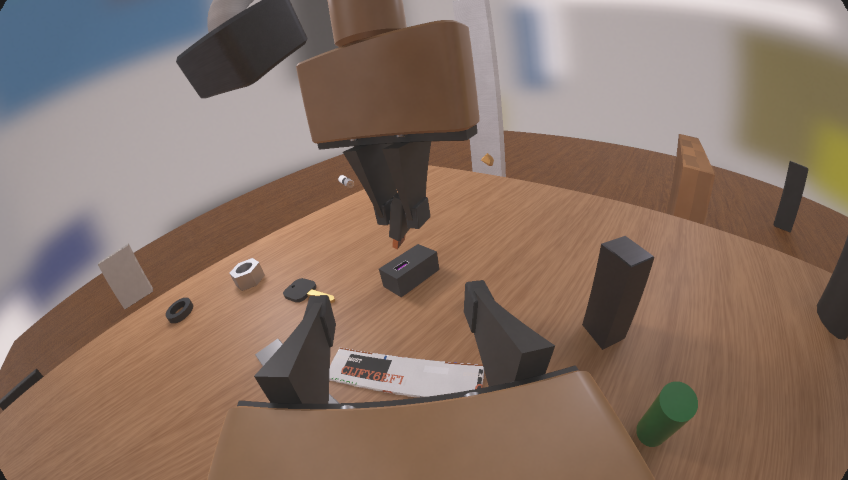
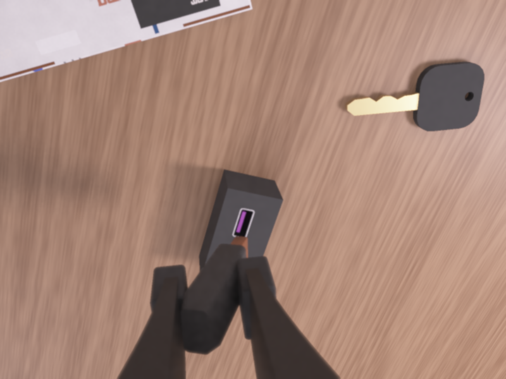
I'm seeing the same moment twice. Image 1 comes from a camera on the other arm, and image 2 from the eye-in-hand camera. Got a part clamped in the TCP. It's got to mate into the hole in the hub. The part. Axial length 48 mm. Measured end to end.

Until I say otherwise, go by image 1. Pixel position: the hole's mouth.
[401, 265]
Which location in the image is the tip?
[398, 243]
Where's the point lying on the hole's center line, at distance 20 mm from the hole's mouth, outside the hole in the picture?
[396, 244]
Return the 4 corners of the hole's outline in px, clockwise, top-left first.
[393, 268], [405, 260], [409, 262], [397, 270]
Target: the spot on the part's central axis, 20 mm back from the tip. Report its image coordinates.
[400, 224]
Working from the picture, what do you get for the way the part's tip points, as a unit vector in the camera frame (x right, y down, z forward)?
[-0.12, 0.68, 0.72]
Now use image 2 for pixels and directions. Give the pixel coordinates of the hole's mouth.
[243, 223]
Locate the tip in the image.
[241, 251]
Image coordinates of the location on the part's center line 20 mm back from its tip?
[226, 278]
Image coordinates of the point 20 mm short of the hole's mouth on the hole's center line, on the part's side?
[249, 250]
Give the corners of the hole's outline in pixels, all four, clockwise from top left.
[241, 208], [253, 211], [245, 237], [233, 235]
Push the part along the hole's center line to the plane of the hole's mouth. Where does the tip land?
[235, 221]
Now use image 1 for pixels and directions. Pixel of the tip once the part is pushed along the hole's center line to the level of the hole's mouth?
[403, 267]
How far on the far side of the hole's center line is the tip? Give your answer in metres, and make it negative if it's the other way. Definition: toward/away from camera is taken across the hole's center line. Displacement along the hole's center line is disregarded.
-0.0029
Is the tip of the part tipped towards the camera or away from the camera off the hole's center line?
Away
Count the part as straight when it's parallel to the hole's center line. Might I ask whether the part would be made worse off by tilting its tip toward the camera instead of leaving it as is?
No
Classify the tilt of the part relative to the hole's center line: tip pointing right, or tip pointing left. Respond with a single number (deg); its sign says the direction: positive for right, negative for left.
-11
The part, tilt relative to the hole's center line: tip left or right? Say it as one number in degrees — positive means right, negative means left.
-11
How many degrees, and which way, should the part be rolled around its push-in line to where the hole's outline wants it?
18° clockwise.
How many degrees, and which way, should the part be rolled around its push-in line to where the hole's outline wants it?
18° clockwise.
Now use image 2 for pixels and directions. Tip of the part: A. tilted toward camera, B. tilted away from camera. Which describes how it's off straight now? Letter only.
B
